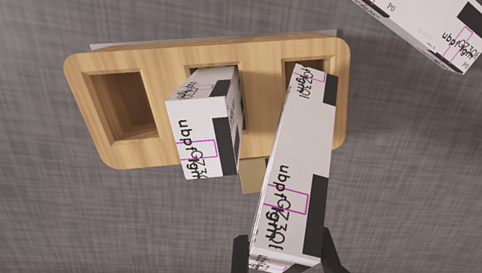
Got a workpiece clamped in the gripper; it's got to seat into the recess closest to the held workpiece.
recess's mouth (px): (308, 95)
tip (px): (307, 94)
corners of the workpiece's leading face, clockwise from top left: (296, 62), (338, 76), (316, 119), (281, 109)
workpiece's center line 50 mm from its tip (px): (291, 180)
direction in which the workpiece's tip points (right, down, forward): [0.16, -0.83, 0.53]
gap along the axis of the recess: 13 mm
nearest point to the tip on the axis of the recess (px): (313, 101)
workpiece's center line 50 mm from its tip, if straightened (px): (332, 131)
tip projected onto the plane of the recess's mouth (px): (303, 88)
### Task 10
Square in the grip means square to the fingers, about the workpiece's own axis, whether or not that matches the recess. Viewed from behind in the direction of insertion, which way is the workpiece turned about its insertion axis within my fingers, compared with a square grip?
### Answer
Clockwise
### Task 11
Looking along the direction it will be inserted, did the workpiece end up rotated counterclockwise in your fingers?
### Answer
No
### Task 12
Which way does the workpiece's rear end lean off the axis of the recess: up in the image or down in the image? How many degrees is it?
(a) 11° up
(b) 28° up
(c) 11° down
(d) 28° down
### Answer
d
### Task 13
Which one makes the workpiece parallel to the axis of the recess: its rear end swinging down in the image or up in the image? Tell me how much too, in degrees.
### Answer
up, 28°
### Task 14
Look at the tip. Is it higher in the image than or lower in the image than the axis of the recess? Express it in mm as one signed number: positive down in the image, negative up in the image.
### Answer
-4
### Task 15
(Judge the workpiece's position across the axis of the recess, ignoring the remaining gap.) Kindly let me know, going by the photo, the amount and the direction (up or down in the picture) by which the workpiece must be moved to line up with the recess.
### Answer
Down, 4 mm
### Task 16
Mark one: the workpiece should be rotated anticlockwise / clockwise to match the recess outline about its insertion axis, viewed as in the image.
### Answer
anticlockwise
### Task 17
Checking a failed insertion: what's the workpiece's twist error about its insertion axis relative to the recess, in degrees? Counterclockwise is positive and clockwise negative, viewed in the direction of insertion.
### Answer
-17°
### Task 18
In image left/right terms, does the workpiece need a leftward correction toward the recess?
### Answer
No
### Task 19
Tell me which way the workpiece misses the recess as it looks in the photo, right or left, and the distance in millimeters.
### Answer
Left, 3 millimeters
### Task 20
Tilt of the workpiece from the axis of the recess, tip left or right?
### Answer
right
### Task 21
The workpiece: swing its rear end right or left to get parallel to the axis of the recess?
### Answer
right
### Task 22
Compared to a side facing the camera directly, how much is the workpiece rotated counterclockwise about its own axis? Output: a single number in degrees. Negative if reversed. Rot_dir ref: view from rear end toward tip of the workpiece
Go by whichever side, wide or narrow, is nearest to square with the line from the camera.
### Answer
-9
